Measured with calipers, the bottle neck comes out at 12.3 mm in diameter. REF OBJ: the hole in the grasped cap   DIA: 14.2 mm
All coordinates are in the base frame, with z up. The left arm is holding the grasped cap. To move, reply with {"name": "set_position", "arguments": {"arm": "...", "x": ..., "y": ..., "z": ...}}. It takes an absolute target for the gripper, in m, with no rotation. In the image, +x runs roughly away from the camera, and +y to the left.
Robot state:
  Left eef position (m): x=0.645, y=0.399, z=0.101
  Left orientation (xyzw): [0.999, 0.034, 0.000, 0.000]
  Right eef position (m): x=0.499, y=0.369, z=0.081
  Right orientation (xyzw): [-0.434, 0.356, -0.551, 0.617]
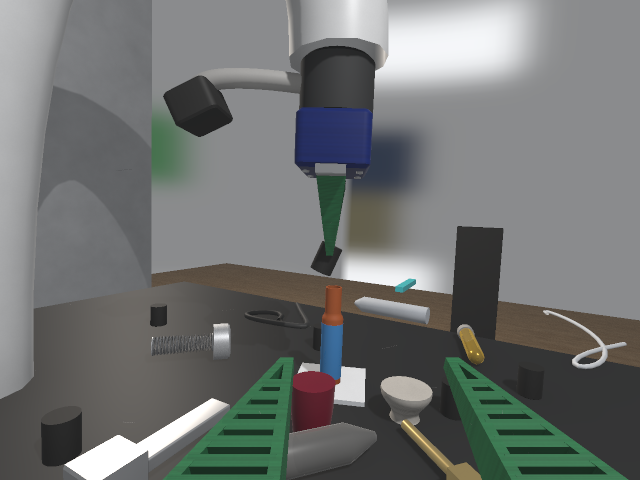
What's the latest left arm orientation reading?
[0.999, 0.034, 0.000, 0.000]
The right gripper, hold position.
{"name": "set_position", "arguments": {"arm": "right", "x": 0.499, "y": 0.369, "z": 0.081}}
